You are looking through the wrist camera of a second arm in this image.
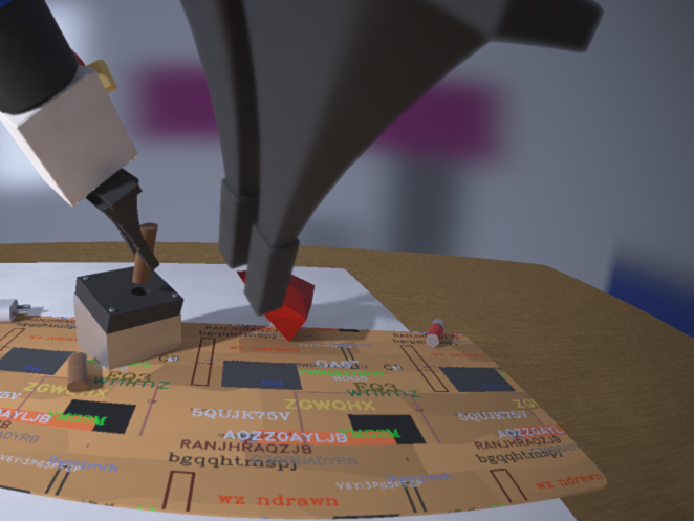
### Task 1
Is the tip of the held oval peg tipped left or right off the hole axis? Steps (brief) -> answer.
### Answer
Tip at (140, 280)
30 mm back along its center line: (145, 246)
If it were straight, that would be at (147, 246)
The difference has a component of 1.6 px left
At about 1.36 px/mm, that's 1.6 / 1.36 = 1.2 mm
Its back end leans asin(1.2 / 30) = 2° that way, so its tip points right
Answer: right
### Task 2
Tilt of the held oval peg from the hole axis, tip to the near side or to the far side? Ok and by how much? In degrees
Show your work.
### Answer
If it were straight, the held oval peg would be seen about 58° from end-on
It's seen about 57° from end-on
Its back end leans 58 - 57 = 1° to the near side, so its tip points to the far side
Answer: 1° to the far side
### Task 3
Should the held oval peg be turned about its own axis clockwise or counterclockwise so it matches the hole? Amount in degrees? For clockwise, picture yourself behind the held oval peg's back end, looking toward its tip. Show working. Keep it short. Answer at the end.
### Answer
Across its tip, its midline runs from (133, 282) to (148, 278)
Matched to the hole, that would run from (132, 281) to (148, 278)
So it's rolled about 1° counterclockwise
Answer: 1° clockwise
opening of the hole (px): (140, 291)
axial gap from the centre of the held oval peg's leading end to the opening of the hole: 9.9 mm
